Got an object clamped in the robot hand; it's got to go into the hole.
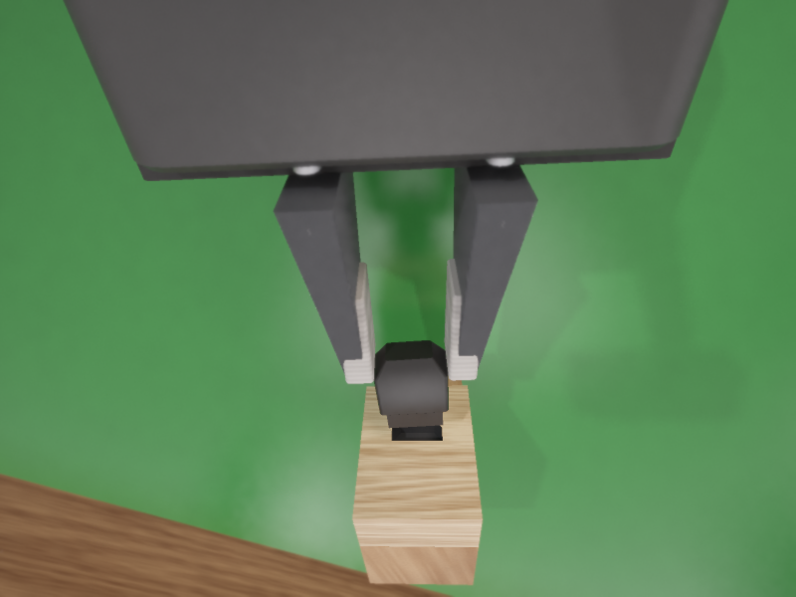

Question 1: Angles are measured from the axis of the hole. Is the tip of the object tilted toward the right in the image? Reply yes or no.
yes
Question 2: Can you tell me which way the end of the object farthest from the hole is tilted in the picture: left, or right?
Left
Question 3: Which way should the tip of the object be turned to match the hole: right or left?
Left
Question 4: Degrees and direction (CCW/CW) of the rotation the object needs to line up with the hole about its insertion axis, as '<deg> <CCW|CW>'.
2 CW
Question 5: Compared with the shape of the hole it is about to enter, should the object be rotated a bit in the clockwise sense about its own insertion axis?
Yes
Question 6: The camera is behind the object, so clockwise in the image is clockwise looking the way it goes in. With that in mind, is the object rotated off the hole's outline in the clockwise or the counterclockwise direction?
It's rotated off in the counterclockwise direction.
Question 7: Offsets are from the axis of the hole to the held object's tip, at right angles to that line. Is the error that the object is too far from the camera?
No
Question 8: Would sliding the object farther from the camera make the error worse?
No
